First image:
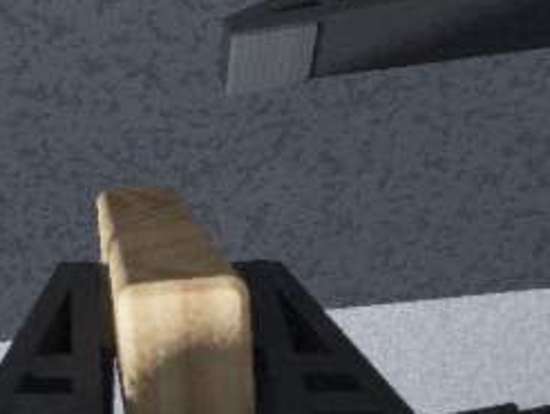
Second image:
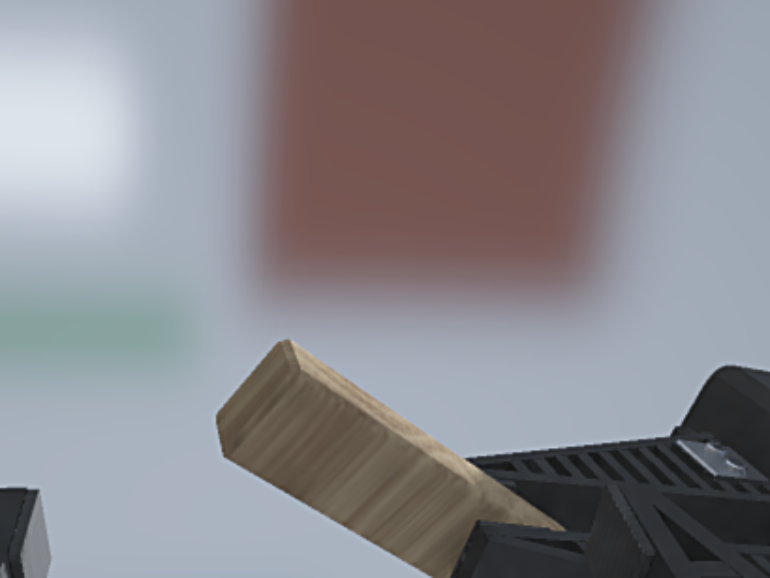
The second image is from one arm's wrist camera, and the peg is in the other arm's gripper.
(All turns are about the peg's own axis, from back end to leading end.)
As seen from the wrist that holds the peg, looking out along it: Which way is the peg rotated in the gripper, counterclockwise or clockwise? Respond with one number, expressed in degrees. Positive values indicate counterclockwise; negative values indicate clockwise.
5
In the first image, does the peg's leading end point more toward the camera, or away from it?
Away
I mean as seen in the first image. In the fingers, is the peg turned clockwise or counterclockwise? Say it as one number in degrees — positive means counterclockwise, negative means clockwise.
5
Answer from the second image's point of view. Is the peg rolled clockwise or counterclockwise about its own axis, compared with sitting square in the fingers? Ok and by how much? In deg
5 deg clockwise
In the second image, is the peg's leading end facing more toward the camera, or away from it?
Toward
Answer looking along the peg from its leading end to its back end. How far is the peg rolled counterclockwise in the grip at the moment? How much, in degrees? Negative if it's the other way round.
-5
